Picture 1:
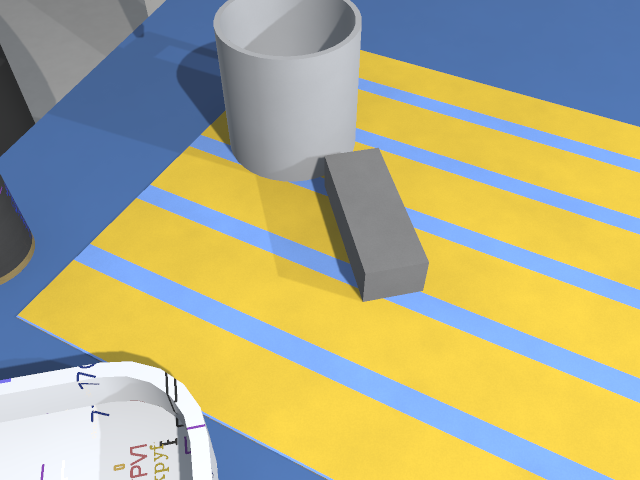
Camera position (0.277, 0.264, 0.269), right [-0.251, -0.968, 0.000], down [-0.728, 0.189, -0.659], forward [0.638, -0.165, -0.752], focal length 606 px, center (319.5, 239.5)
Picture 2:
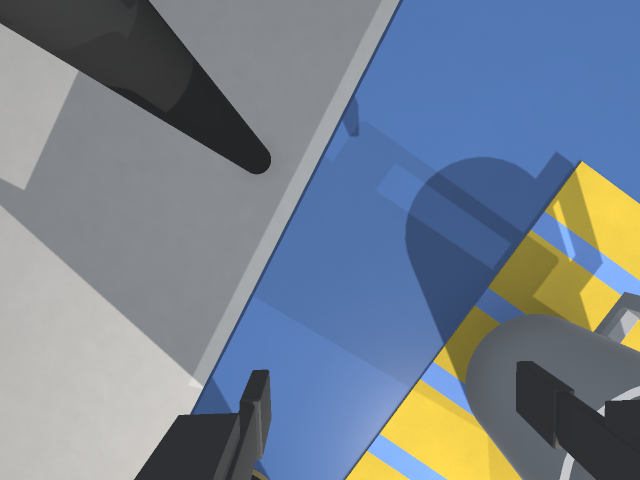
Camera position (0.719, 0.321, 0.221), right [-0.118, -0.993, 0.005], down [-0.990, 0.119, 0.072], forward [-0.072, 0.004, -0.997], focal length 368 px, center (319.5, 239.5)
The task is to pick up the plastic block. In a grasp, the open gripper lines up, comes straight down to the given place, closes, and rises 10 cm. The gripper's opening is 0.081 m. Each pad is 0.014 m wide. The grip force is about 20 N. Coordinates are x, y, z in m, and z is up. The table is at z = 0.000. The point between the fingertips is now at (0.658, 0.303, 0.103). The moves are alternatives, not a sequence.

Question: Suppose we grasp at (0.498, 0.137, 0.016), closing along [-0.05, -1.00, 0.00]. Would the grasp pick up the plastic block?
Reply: No

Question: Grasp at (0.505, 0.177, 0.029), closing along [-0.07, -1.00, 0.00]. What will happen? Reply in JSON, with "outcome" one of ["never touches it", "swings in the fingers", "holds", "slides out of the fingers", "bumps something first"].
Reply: {"outcome": "never touches it"}
